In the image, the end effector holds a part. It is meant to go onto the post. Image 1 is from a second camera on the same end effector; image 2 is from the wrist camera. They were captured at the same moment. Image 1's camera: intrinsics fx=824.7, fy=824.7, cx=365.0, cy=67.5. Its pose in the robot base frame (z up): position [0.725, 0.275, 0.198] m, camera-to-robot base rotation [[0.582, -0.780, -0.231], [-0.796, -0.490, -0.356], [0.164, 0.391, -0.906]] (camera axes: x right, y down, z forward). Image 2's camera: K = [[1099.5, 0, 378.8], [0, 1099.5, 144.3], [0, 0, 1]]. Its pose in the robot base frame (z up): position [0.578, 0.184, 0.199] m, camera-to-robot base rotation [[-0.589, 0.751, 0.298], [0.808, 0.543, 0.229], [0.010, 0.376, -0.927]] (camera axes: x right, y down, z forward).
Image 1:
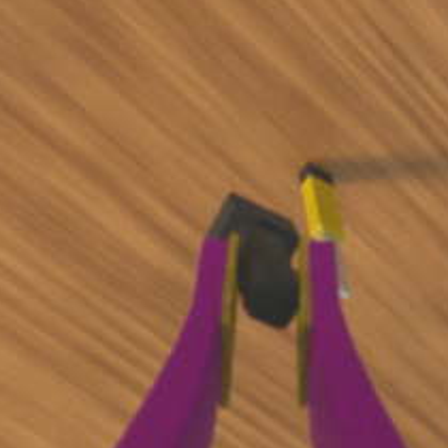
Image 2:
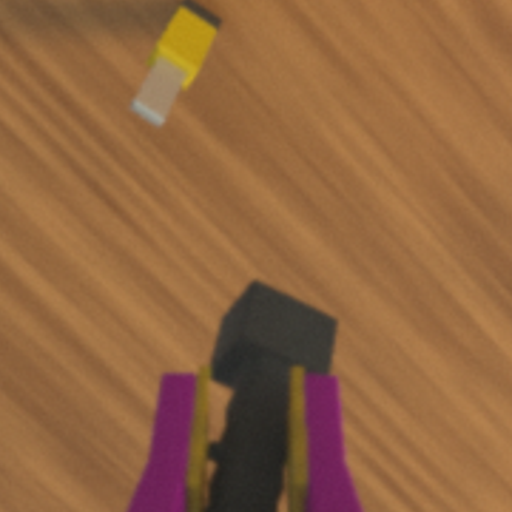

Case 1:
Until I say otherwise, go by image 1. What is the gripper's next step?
Tilt the part's tail end 6° left and 16° away from the camera, pivoting on its leading end. Roll it 3° clockwise, as seen from its tail end. Move the part 16.4 mm right and 28.1 mm away from the camera. Then push it straight on.

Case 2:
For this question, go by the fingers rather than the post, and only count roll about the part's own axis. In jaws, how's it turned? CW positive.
+27°

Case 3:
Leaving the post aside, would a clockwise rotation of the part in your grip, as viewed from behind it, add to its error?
Yes
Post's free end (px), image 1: (340, 293)
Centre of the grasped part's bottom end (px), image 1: (249, 229)
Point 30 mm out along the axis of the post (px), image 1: (362, 395)
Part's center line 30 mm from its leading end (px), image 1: (270, 288)
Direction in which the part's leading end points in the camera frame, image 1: [-0.24, -0.12, 0.96]
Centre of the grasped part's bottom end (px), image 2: (279, 318)
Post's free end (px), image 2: (146, 114)
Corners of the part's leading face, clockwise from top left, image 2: (254, 276), (340, 318), (304, 358), (219, 318)
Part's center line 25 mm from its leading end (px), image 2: (249, 467)
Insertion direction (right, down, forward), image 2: [-0.01, -0.38, 0.93]
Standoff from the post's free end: 11.5 mm
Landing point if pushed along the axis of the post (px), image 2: (285, 278)
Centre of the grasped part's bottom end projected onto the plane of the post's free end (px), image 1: (247, 197)
